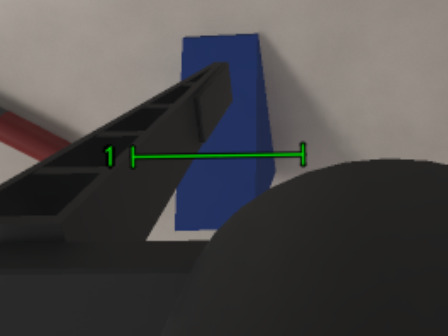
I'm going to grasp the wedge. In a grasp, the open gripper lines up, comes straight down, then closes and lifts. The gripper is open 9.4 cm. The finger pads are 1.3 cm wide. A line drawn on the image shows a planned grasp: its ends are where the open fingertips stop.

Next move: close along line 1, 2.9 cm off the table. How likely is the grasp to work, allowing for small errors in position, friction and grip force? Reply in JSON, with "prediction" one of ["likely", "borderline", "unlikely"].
{"prediction": "likely"}
